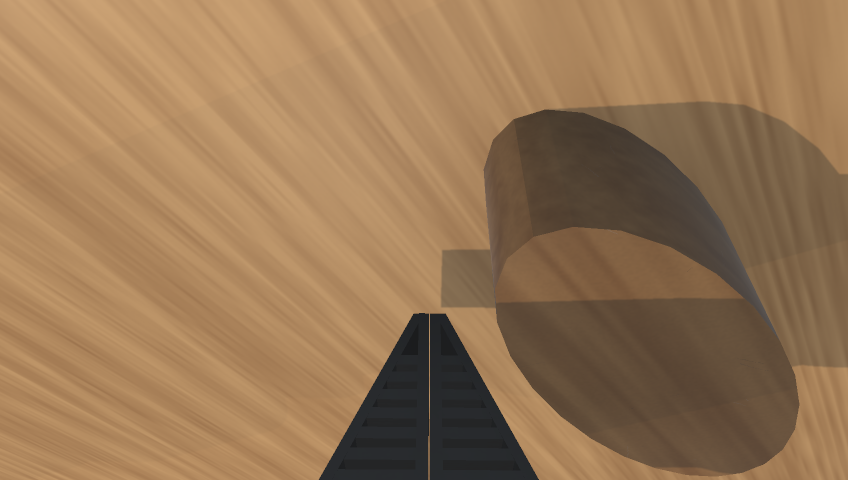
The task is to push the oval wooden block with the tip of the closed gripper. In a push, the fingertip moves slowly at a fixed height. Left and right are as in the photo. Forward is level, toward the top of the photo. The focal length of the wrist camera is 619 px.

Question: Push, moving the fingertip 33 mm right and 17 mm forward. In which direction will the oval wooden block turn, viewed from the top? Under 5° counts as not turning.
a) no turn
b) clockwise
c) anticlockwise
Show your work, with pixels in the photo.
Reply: The push goes from (429, 335) to (596, 283).
In the photo, it goes mostly right.
The center of mass is at (642, 317).
The push's line passes above the center of mass.
Pushing right, above the center of mass, turns it clockwise.
Answer: b

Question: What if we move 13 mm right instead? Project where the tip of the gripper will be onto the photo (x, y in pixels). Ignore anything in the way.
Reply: (489, 335)
